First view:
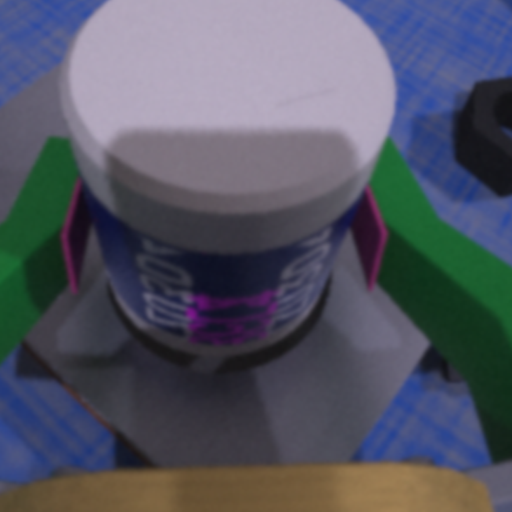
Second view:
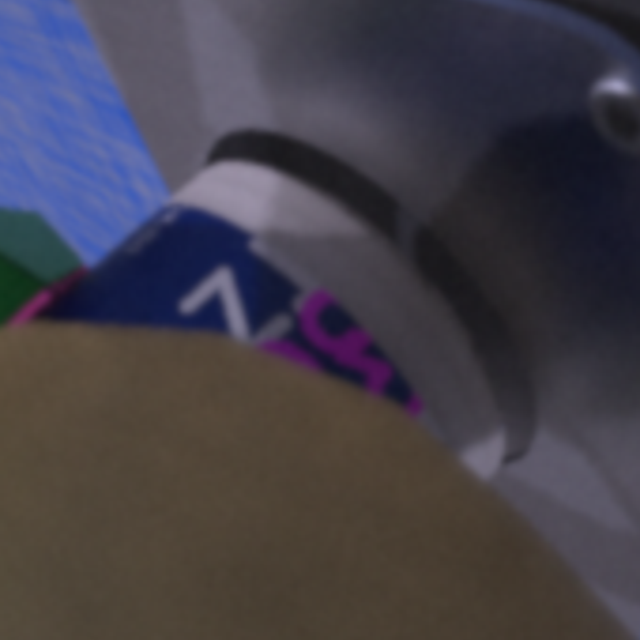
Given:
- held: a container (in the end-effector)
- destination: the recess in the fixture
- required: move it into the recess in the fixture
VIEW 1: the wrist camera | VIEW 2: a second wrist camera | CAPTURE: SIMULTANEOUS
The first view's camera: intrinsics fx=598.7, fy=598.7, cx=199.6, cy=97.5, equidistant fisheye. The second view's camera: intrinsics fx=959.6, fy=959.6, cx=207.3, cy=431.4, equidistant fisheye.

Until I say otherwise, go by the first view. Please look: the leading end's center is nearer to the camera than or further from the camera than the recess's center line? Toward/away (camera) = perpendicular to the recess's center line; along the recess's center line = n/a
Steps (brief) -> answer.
The first view: leading end at (216, 254), recess at (219, 263)
The second view: leading end at (350, 320), recess at (360, 308)
Let g be the gap along the axis, d the offset away from the first view's camera, and s the offset to the right in the first view
s ≈ -0.8 mm
In the first view it looks 2.3 mm out along the axis: 0.43 g + 0.9 d + 0.01 s = 2.3
In the second view it looks 2.1 mm out along the axis: 0.92 g + 0.37 d - 0.1 s = 2.1
Solving: g = 1.4 mm, d = 1.9 mm
So: Further

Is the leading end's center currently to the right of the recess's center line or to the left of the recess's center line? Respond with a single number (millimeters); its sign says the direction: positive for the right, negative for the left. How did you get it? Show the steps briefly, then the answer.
Leading end at (216, 254), recess at (219, 263)
Gap along the axis ≈ 1.5 mm
Pushed straight in, it lands at (216, 256)
Its miss has a component of 3.0 px to the left
Scale that way ≈ 3.84 px/mm
Offset = 3.0 / 3.84 = 0.8 mm
So: -0.8

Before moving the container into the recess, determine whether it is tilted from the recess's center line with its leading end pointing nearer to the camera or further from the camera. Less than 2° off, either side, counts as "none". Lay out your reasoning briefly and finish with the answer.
If it were straight, the container would be seen about 26° from end-on
It's seen about 27° from end-on
Its rear end leans 27 - 26 = 1° further from the camera, so its leading end points nearer to the camera
So: none
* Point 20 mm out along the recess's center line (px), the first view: (221, 226)
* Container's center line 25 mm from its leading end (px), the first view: (220, 204)
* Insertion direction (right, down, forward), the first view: [0.00, 0.66, 0.75]
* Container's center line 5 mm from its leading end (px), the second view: (325, 344)
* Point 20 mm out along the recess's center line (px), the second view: (258, 407)
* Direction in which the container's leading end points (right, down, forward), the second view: [0.71, -0.68, 0.18]
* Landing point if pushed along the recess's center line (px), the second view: (357, 313)
